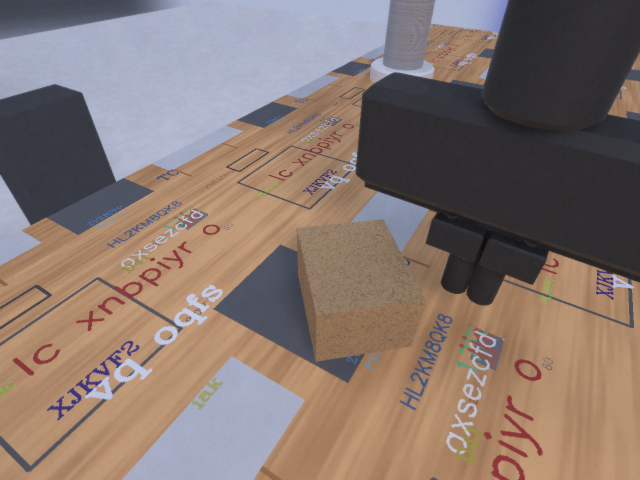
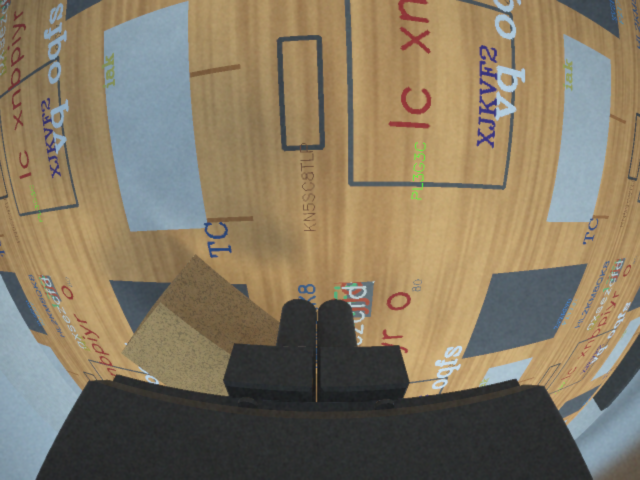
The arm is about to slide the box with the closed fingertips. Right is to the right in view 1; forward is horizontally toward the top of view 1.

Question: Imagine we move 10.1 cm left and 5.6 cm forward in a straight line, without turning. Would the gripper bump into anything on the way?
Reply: Yes
